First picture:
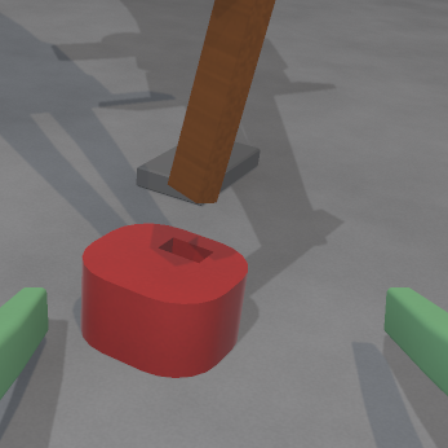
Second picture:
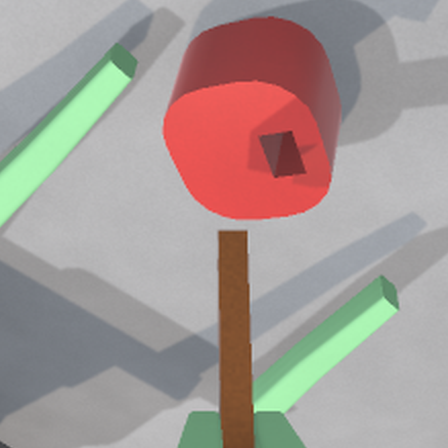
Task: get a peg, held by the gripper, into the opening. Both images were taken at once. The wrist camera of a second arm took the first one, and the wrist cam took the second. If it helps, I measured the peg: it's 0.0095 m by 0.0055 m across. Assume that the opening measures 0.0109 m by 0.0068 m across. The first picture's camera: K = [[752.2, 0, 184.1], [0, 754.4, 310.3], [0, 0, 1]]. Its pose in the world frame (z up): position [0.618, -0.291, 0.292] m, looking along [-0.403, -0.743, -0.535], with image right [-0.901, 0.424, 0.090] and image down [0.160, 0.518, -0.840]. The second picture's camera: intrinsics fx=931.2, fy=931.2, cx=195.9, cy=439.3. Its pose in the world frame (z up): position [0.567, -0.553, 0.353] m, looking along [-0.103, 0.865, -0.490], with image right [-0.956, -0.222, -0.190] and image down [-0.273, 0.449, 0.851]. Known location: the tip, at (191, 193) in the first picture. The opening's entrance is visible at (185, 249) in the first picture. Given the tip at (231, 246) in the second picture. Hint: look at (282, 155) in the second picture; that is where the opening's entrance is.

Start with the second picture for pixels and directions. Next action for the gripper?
Swing the peg's back end 11.0 degrees left, pivoting on its tip. Roll it 20.9 degrees counterclockwise, as seen from its back end. Move the peg 0.59 cm right and 0.83 cm toward the camera. Then slide it straight in.
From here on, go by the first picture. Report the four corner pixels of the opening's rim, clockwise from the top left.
(157, 247), (173, 237), (214, 251), (199, 263)
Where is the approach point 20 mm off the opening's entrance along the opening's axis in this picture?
(194, 166)
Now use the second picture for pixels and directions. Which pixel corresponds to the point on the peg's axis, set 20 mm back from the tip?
(233, 331)
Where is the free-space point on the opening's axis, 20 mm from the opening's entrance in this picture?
(267, 230)
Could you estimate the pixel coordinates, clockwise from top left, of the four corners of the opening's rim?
(257, 136), (291, 130), (306, 173), (273, 178)
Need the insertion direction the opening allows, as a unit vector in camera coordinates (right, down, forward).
[0.19, -0.85, 0.49]
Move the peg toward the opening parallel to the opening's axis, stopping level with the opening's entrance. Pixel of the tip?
(247, 179)
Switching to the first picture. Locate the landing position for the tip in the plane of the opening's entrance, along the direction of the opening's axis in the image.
(183, 272)
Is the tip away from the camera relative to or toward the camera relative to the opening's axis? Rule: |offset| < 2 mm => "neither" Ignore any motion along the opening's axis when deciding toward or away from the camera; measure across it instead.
Toward
